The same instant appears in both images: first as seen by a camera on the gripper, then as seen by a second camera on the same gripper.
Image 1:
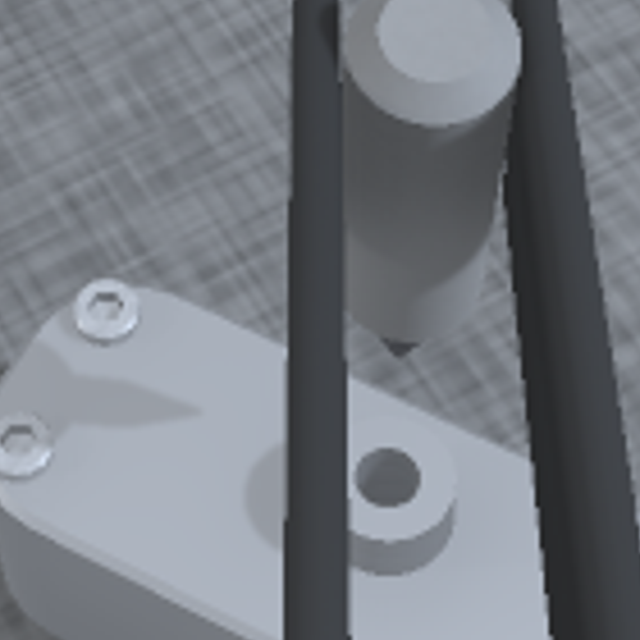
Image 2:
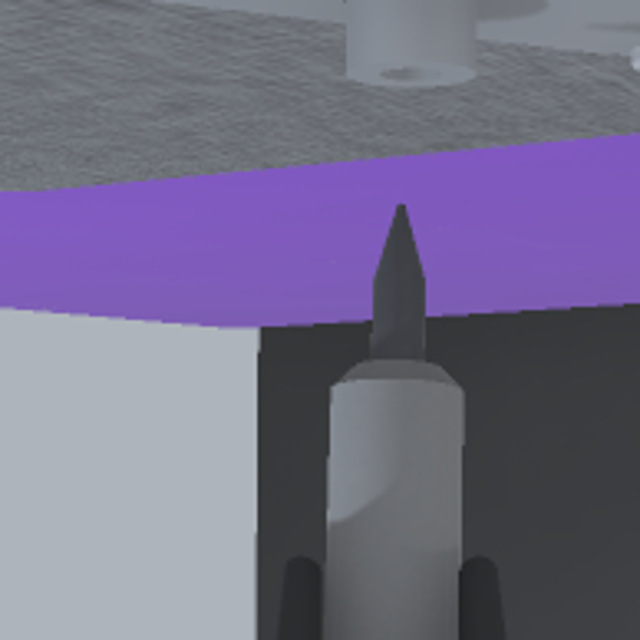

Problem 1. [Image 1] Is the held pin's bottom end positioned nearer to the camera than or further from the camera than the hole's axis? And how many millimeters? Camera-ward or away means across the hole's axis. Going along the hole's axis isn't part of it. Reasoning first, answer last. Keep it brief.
Image 1: tip at (398, 355), hole at (387, 477)
Image 2: tip at (401, 204), hole at (411, 74)
Let g be the gap along the axis, d the offset away from image 1's camera, and s the offset to the right in image 1
s ≈ 0.5 mm
In image 1 it looks 9.6 mm out along the axis: 0.46 g + 0.89 d = 9.6
In image 2 it looks 11.3 mm out along the axis: 0.98 g + 0.2 d - 0.01 s = 11.3
Solving: g = 10.4 mm, d = 5.4 mm
Answer: 5.4 mm further
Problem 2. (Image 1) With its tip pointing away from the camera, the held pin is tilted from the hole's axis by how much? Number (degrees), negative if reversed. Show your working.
If it were straight, the held pin would be seen about 30° from end-on
It's seen about 22° from end-on
Its tail end leans 30 - 22 = 8° nearer to the camera, so its tip points further from the camera
Answer: 8
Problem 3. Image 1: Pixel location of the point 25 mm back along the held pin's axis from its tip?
(413, 223)
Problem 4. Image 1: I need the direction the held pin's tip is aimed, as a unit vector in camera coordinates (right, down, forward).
[0.04, 0.53, 0.85]
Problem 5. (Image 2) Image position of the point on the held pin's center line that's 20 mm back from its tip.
(396, 432)
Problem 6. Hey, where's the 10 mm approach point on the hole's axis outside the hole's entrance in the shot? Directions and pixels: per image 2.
(411, 190)
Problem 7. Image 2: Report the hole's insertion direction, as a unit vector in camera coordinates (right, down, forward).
[0.00, -0.99, 0.14]
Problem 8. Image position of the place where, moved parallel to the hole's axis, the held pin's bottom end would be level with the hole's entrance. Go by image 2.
(401, 87)
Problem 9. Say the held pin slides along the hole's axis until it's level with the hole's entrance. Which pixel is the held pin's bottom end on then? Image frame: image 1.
(396, 418)
